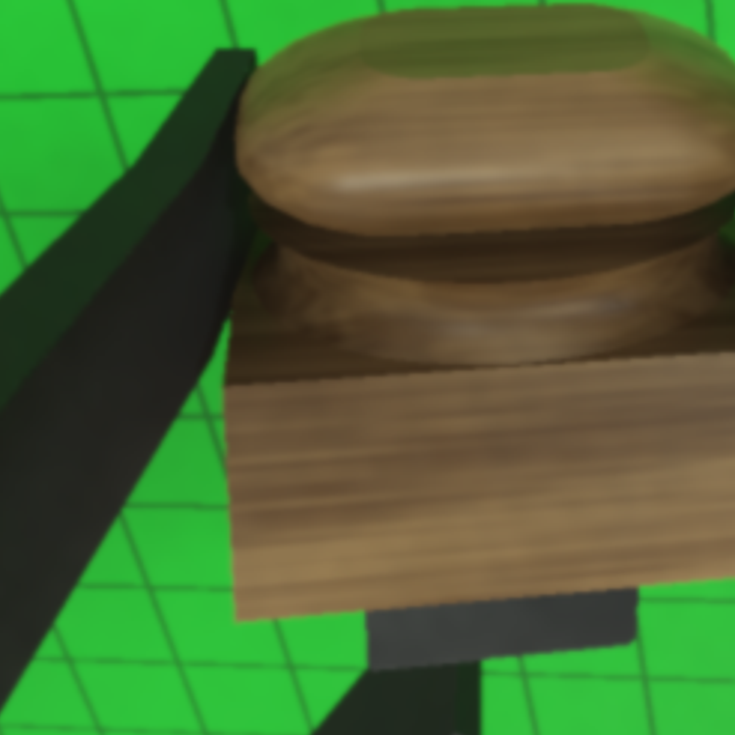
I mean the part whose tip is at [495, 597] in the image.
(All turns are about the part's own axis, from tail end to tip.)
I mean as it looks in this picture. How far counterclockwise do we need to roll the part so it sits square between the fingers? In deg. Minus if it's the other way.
-9

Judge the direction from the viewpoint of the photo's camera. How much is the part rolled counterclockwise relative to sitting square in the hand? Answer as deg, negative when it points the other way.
+9

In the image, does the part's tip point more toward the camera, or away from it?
Away
